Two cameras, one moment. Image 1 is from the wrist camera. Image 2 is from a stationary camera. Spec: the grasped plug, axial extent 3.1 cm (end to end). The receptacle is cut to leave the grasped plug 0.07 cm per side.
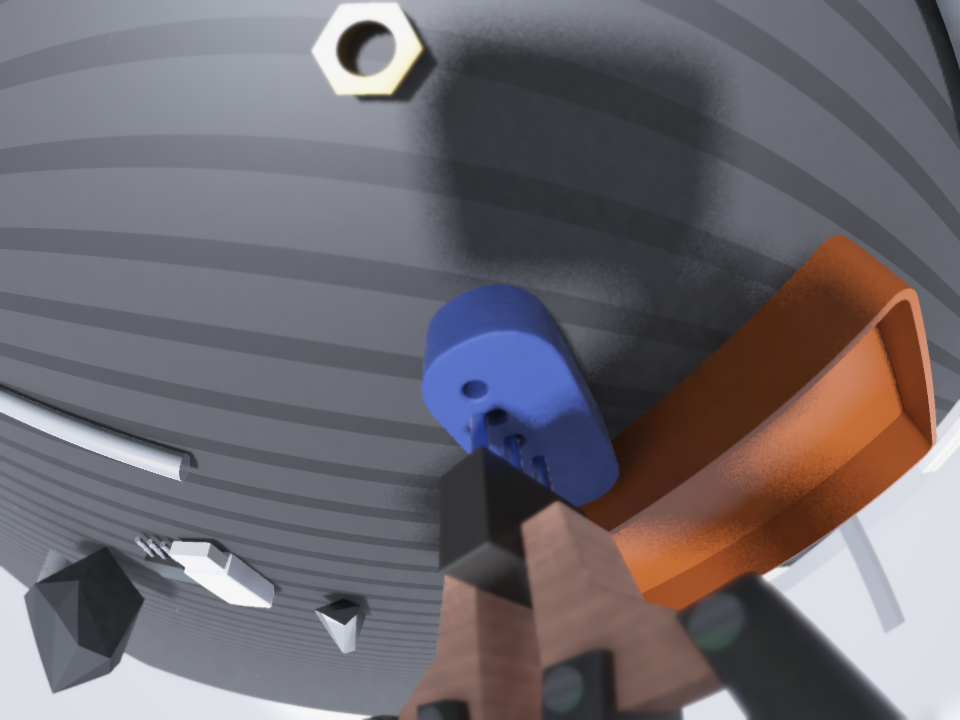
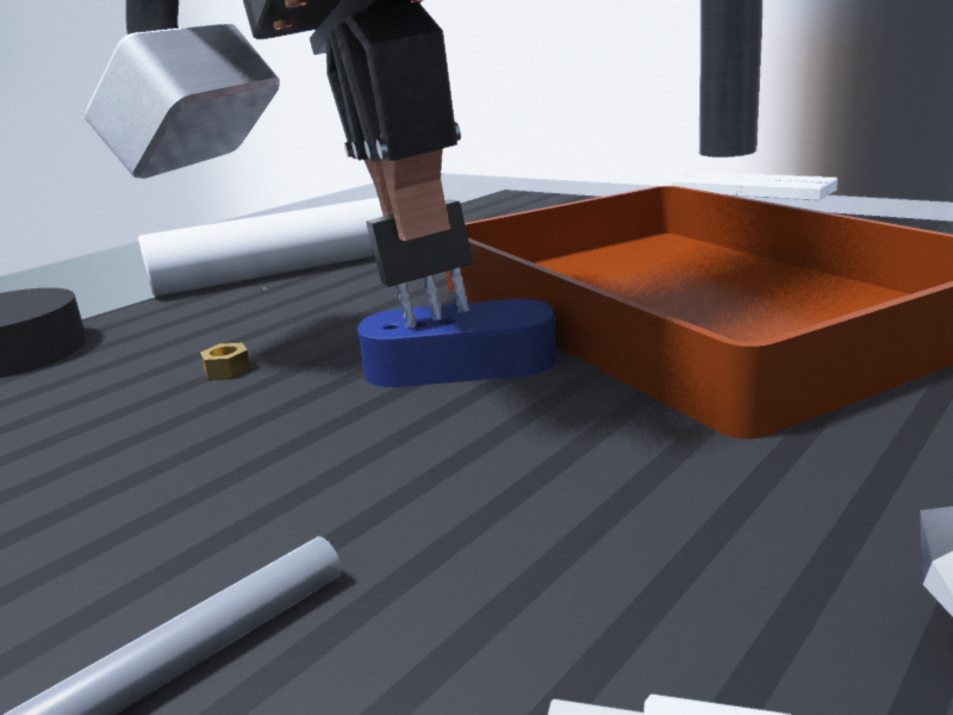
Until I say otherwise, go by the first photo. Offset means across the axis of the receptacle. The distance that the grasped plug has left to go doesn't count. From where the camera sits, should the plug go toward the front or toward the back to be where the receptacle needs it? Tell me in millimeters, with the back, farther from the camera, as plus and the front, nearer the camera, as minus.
-5 mm
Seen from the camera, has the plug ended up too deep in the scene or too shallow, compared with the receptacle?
Too deep
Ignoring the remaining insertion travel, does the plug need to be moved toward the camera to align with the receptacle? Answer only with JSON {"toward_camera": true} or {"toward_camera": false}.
{"toward_camera": true}
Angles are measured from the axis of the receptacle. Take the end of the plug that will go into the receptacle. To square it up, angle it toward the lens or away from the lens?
Toward the lens
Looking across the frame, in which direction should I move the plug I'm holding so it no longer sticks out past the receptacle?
To the left.
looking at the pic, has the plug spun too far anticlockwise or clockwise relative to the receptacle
anticlockwise
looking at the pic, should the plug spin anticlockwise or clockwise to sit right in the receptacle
clockwise
